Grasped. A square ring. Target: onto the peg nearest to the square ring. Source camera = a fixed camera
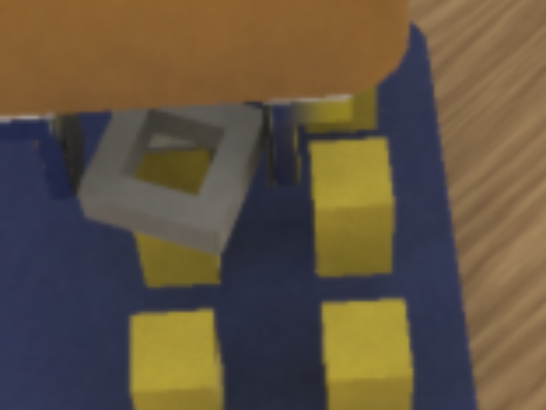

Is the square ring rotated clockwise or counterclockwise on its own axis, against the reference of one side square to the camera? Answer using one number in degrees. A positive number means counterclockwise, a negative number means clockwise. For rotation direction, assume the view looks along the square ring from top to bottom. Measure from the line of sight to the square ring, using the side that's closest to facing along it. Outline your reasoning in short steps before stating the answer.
Across its bottom, its midline runs from [109, 156] to [246, 194]
Square to the camera, that would run from [104, 187] to [249, 162]
So it's rolled about 29° clockwise
=> -29
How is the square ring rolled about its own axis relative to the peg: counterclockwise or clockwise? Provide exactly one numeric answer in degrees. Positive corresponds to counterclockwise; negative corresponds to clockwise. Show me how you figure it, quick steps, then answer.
Across its bottom, its midline runs from [109, 156] to [246, 194]
Matched to the peg, that would run from [104, 179] to [250, 170]
So it's rolled about 21° clockwise
=> -21
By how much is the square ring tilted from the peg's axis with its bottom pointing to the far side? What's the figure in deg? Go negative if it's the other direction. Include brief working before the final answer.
Bottom at [177, 175]
10 mm back along its center line: [173, 150]
If it were straight, that would be at [173, 150]
The difference has a component of 0.0 px to the far side
At about 3.92 px/mm, that's 0.0 / 3.92 = 0.0 mm
Its top leans asin(0.0 / 10) = 0° that way
=> 0
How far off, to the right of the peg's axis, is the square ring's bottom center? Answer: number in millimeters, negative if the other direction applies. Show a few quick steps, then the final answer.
Bottom at [177, 175], peg at [170, 183]
Gap along the axis ≈ 1.8 mm
Pushed straight on, it lands at [178, 179]
Its miss has a component of 7.7 px right
Scale that way ≈ 4.56 px/mm
Offset = 7.7 / 4.56 = 1.7 mm
=> +1.7
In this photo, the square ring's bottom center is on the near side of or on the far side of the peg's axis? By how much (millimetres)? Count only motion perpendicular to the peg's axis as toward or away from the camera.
0.7 mm to the far side
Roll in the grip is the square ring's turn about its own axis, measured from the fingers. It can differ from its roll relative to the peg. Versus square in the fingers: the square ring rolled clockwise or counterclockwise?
Clockwise
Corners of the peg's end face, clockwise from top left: [132, 153], [208, 148], [210, 215], [132, 219]
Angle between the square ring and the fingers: 0°
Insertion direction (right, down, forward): [0.07, 0.64, 0.77]
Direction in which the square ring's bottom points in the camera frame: [0.07, 0.64, 0.77]
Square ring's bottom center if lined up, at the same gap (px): [170, 179]
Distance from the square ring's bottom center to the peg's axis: 1.8 mm
